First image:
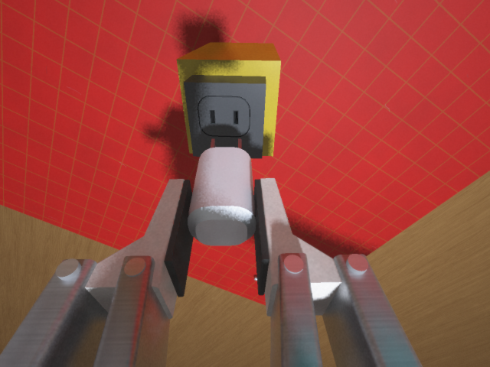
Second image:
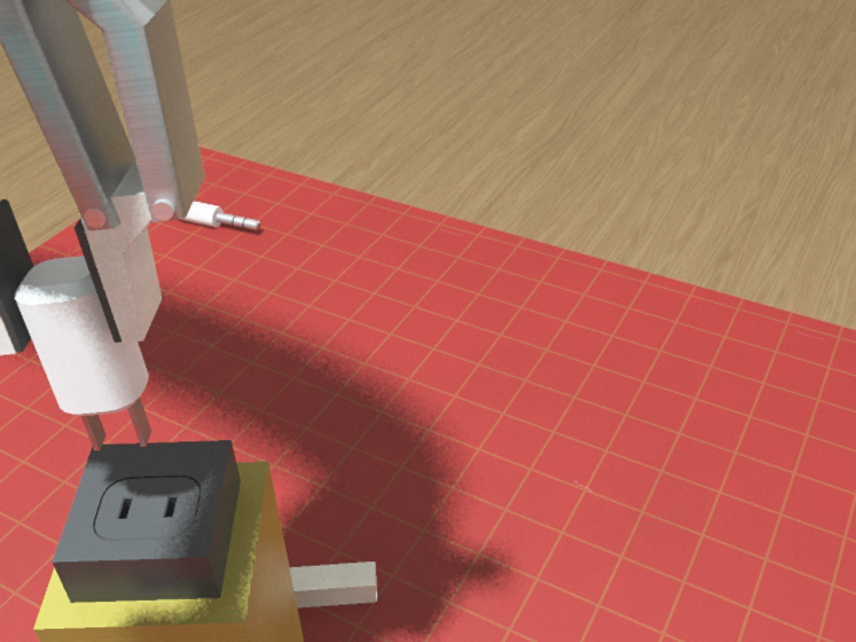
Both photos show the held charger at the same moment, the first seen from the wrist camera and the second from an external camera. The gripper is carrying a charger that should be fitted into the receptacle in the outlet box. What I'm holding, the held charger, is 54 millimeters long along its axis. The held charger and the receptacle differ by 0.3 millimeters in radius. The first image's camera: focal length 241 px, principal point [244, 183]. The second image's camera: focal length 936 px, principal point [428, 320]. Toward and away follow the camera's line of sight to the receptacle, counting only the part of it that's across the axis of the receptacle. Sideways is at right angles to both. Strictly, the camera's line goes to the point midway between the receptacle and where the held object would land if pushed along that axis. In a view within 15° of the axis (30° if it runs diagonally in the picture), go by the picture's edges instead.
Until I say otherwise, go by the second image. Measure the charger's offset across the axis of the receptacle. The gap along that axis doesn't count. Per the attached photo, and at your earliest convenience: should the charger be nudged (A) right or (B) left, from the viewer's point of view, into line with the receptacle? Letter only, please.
A
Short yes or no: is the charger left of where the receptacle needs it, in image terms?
Yes
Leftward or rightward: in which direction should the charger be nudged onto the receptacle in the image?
Rightward
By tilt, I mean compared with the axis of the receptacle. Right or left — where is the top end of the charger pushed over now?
It is pushed over to the left.
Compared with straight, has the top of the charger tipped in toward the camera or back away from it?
It has tipped 8 degrees back away from the camera.
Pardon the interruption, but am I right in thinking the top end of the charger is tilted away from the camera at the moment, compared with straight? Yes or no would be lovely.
Yes
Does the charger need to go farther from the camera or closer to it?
Closer to the camera, by 7.1 mm.
